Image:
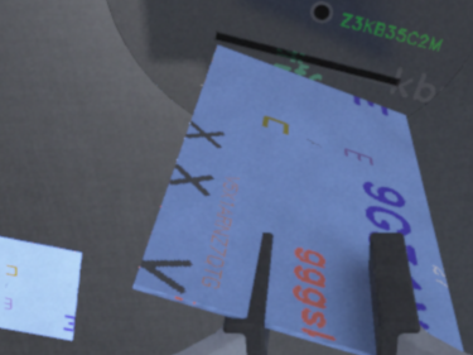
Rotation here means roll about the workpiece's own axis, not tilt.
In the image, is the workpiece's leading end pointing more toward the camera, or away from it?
away
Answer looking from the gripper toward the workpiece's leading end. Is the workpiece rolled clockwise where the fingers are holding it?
yes
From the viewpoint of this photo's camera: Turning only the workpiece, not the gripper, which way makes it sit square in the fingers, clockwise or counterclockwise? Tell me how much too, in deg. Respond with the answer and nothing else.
23° counterclockwise
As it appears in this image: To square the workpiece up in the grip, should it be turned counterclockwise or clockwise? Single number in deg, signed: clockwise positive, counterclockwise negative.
-23
